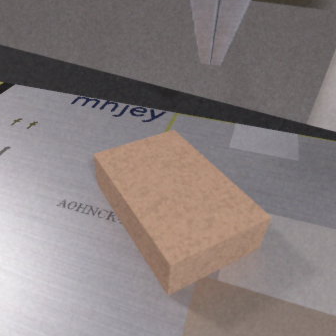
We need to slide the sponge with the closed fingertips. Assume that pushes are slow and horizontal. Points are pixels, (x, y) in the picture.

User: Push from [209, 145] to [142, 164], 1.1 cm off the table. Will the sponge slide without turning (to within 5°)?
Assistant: No
